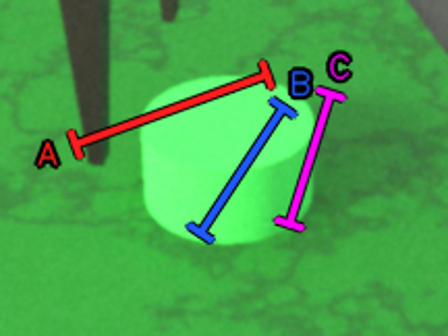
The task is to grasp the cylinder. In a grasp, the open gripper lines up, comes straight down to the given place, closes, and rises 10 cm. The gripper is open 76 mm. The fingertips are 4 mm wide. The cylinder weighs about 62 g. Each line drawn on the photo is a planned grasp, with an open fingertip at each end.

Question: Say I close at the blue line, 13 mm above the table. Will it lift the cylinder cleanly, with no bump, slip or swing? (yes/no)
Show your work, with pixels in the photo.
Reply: Open fingertips: [200, 232] and [283, 107]
Way in: clear.
The fingers overlap it by 15 mm from their tips.
Width at the pads: 54 mm
Once gripped, the pads press on it about 5° from head-on.
Weight: about 62 g
Center of mass: [227, 157], 6 mm horizontally from the middle of where it's gripped
The pads can hold that.
Answer: yes
